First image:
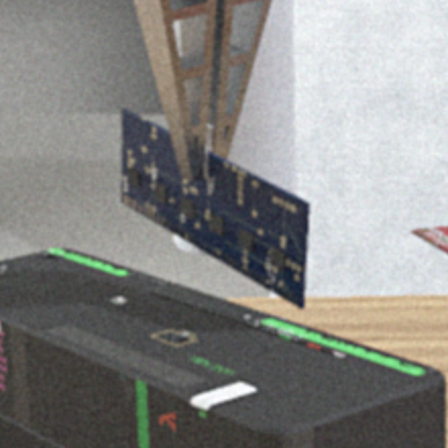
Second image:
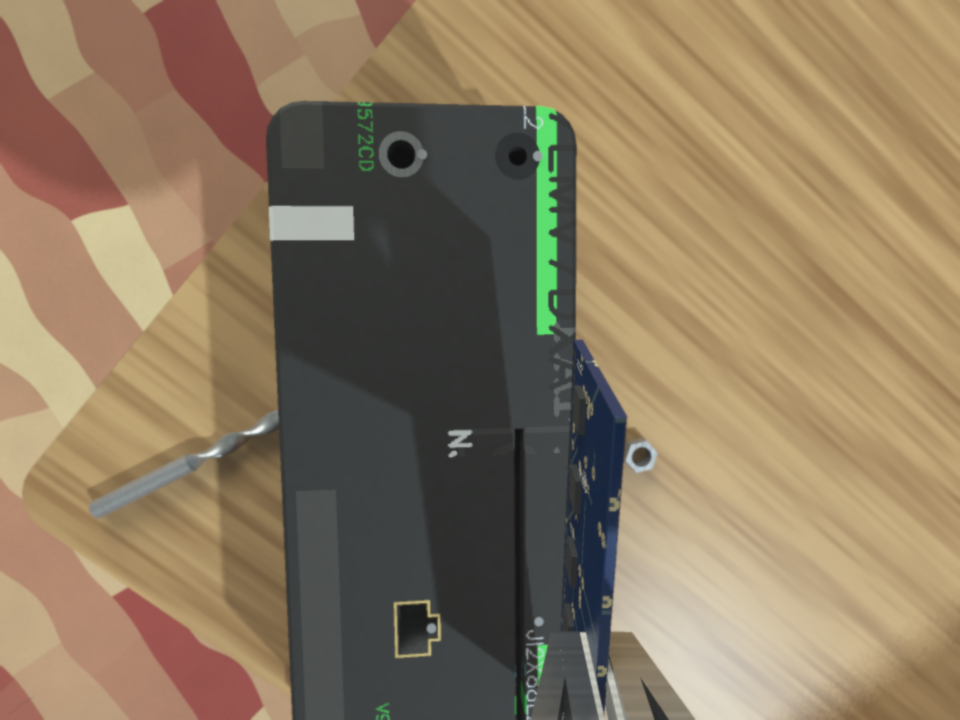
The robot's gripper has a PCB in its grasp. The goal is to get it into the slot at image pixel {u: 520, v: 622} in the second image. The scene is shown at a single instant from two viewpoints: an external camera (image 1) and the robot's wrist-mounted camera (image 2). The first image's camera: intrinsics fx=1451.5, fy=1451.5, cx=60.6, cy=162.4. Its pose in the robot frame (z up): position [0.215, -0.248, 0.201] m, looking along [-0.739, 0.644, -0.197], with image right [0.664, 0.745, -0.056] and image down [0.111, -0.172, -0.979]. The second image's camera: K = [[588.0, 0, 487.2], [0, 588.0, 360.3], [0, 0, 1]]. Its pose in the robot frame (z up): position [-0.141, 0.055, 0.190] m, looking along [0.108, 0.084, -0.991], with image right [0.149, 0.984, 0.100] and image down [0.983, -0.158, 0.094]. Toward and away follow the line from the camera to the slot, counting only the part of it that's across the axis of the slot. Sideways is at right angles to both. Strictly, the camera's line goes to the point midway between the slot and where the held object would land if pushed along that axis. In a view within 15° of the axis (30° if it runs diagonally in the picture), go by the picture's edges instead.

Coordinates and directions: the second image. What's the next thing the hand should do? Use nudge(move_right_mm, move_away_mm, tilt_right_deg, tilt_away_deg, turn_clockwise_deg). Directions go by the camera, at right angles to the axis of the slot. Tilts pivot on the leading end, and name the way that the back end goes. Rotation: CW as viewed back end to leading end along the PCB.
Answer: nudge(-14.4, 18.2, 10, -9, 0)
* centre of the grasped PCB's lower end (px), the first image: (206, 252)
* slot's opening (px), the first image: (236, 320)
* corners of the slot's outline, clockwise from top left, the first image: (149, 292), (154, 290), (339, 354), (334, 355)
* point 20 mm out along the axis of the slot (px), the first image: (234, 256)
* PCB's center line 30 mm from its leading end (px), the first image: (208, 165)
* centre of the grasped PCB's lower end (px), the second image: (567, 555)
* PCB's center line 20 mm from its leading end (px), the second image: (583, 630)
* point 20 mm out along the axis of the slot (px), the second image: (536, 677)
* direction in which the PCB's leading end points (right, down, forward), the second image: [0.00, -0.30, 0.95]
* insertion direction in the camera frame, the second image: [-0.10, -0.09, 0.99]
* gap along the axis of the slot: 16 mm
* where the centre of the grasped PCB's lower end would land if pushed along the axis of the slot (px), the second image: (551, 525)
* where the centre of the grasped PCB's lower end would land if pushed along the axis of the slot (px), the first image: (208, 300)

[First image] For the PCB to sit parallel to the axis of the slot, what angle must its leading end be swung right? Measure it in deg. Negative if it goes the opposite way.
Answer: 3

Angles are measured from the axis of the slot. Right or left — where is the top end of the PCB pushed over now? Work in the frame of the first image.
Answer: It is pushed over to the right.
